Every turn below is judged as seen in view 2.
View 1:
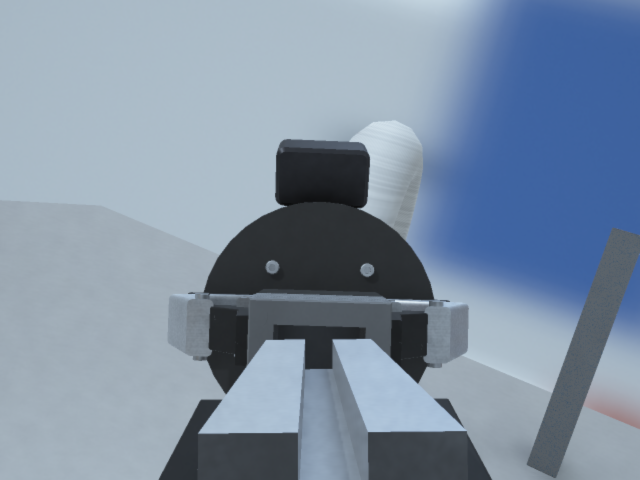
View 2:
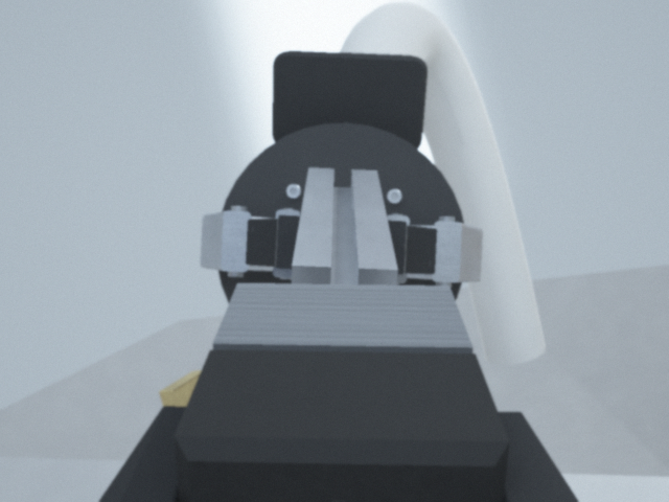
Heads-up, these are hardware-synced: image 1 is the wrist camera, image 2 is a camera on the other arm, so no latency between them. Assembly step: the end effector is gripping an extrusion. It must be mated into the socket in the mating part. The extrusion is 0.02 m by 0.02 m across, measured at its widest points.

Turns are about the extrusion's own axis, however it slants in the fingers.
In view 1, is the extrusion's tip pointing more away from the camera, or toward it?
away
